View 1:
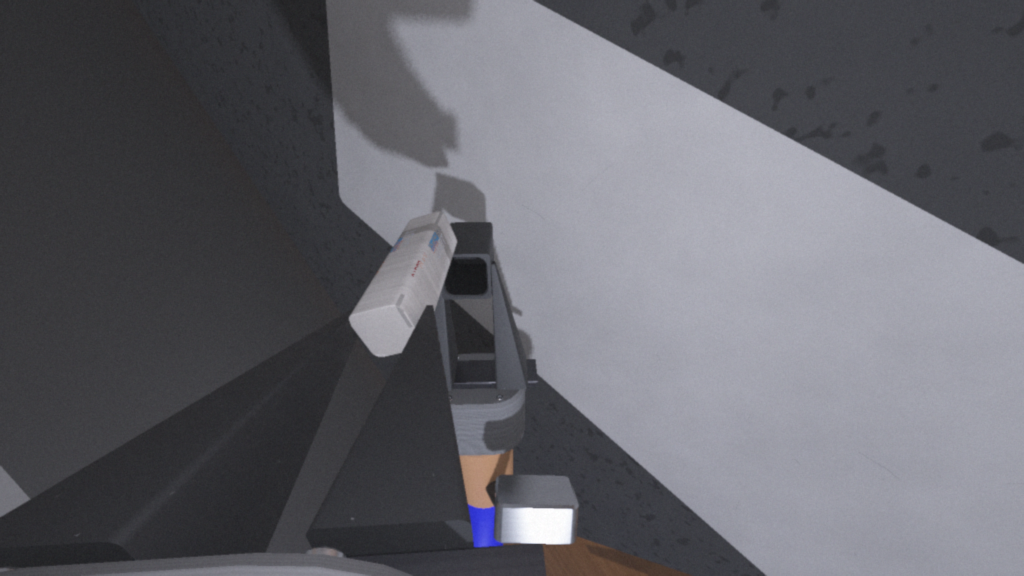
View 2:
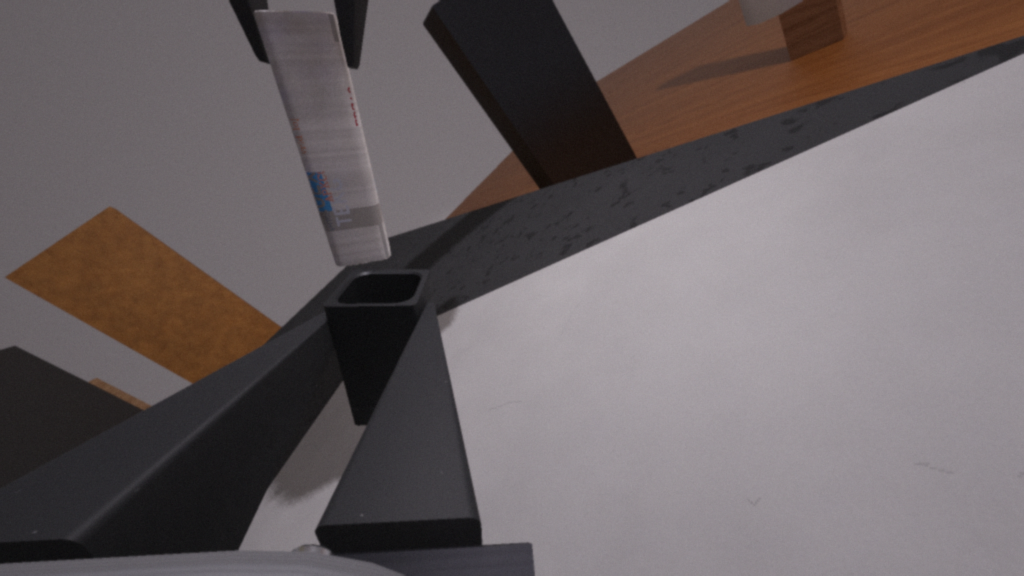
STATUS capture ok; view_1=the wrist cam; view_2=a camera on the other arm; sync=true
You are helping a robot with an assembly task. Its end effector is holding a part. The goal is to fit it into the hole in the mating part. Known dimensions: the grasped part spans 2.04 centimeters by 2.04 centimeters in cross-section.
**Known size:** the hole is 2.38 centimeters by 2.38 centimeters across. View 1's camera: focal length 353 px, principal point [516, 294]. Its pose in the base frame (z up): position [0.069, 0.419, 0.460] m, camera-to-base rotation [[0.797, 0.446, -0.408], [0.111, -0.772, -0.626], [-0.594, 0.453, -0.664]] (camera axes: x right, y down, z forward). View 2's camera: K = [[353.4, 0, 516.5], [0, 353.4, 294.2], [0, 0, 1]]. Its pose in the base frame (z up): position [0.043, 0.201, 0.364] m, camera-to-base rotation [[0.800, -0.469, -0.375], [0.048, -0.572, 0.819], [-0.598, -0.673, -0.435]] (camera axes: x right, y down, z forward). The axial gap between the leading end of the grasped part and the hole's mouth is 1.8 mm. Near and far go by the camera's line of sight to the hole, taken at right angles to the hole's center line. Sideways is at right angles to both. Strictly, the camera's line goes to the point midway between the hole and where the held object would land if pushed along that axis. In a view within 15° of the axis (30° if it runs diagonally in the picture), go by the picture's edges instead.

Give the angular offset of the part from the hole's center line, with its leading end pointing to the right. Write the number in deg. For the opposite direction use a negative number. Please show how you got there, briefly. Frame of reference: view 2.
Leading end at [363, 253]
50 mm back along its center line: [326, 115]
If it were straight, that would be at [337, 115]
The difference has a component of 11.6 px to the left
At about 3.29 px/mm, that's 11.6 / 3.29 = 3.5 mm
Its back end leans asin(3.5 / 50) = 4° that way, so its leading end points to the right
Answer: 4

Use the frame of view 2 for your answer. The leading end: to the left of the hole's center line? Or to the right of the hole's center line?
left

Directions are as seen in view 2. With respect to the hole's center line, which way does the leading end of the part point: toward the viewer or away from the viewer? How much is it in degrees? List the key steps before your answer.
If it were straight, the part would be seen about 71° from end-on
It's seen about 67° from end-on
Its back end leans 71 - 67 = 4° toward the viewer, so its leading end points away from the viewer
Answer: away, 4°

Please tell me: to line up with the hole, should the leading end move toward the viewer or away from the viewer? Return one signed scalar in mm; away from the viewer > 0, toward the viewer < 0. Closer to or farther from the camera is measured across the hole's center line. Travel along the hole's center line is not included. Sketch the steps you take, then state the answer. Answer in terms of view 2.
View 2: leading end at [363, 253], hole at [381, 285]
View 1: leading end at [433, 232], hole at [465, 277]
Let g be the gap along the axis, d the offset away from view 2's camera, and s the offset to the right in view 2
s ≈ -4.0 mm
In view 2 it looks 14.2 mm out along the axis: 0.91 g + 0.41 d + 0.01 s = 14.2
In view 1 it looks -19.2 mm out along the axis: 0.49 g - 0.72 d - 0.49 s = -19.2
Solving: g = 1.8 mm, d = 30.6 mm
Answer: -30.6

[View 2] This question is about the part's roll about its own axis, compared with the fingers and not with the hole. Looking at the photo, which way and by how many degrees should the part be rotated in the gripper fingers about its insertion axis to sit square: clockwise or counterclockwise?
clockwise, 17°

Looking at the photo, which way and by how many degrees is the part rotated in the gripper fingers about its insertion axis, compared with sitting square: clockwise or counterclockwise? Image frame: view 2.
counterclockwise, 17°

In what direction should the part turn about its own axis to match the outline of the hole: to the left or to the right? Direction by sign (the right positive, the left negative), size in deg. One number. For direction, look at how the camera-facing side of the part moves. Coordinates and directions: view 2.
-17
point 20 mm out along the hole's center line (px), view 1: [461, 296]
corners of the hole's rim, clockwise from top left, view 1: [441, 258], [485, 257], [487, 295], [446, 296]
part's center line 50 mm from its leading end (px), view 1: [407, 288]
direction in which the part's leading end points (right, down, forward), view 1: [0.02, -0.59, 0.81]
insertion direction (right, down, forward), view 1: [-0.03, -0.52, 0.85]
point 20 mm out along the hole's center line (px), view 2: [371, 229]
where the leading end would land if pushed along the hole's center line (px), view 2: [364, 257]
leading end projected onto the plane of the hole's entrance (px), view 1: [433, 231]

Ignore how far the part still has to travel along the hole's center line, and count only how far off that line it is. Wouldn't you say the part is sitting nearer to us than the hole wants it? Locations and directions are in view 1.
Yes

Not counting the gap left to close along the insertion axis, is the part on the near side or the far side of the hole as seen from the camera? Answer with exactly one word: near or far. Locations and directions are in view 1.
near
